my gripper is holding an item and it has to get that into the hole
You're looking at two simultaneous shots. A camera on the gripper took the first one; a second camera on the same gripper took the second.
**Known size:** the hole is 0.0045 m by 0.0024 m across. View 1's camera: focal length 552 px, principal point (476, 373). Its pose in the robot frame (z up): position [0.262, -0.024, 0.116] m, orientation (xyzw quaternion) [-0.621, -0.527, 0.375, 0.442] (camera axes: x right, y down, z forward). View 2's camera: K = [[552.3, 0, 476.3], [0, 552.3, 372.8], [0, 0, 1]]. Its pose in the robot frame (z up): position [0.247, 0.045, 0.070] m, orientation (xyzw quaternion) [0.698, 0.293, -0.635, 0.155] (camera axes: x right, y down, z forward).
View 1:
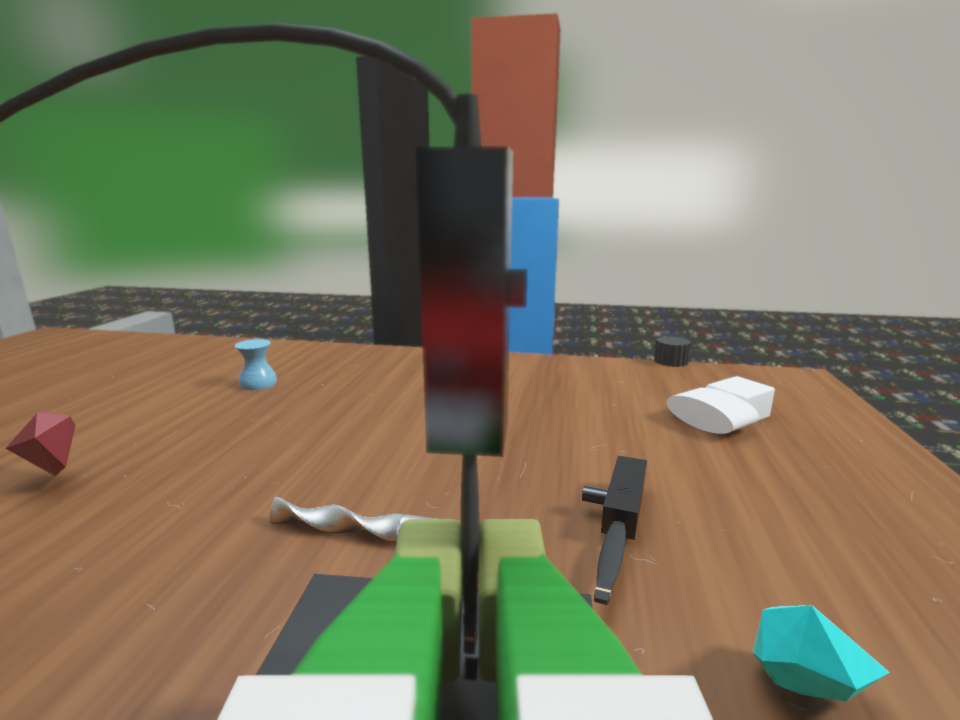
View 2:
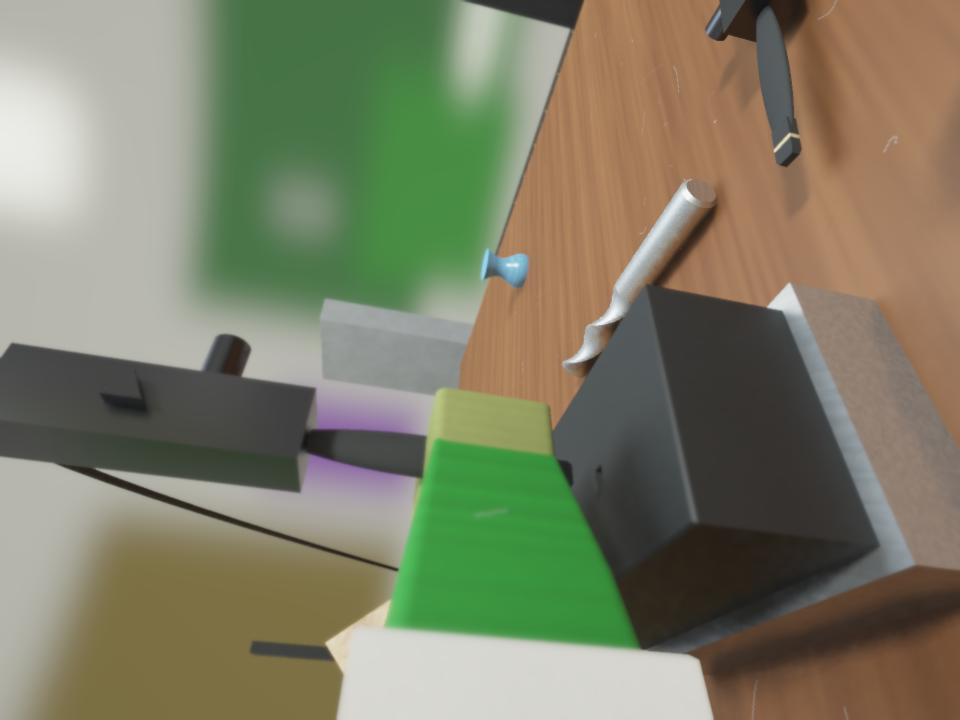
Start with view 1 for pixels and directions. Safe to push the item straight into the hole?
Yes. It's lined up and straight, so guide it straight in.
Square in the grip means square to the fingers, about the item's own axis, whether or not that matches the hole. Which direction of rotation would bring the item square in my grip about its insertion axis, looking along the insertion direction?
Counterclockwise
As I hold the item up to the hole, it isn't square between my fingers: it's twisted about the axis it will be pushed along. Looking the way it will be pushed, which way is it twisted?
Clockwise
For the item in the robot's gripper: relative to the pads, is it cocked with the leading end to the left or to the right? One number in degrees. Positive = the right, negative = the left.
0
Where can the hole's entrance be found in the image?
(470, 668)
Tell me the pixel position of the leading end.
(470, 646)
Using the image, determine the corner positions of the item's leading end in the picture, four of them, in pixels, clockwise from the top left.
(467, 638), (476, 639), (474, 654), (465, 653)
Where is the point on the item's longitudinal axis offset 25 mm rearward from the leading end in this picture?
(469, 519)
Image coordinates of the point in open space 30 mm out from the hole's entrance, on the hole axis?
(469, 517)
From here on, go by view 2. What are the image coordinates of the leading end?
(571, 476)
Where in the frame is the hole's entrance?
(599, 481)
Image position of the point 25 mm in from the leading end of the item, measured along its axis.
(406, 454)
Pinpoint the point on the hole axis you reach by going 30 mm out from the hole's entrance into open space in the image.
(403, 454)
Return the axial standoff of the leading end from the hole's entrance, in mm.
4
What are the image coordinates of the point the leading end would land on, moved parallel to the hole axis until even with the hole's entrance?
(599, 480)
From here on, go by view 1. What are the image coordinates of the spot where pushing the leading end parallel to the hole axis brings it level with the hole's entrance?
(470, 667)
